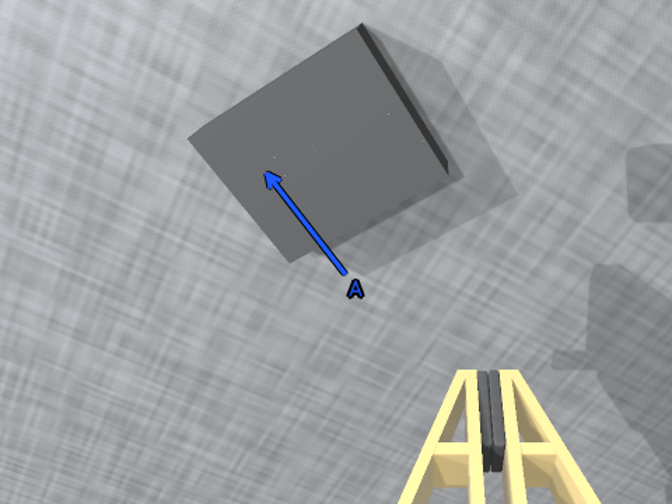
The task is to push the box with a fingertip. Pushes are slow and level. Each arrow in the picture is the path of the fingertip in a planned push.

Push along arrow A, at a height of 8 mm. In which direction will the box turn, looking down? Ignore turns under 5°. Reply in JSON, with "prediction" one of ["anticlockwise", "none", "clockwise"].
{"prediction": "clockwise"}

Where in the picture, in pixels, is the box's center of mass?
(323, 150)

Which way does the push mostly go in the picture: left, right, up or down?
up
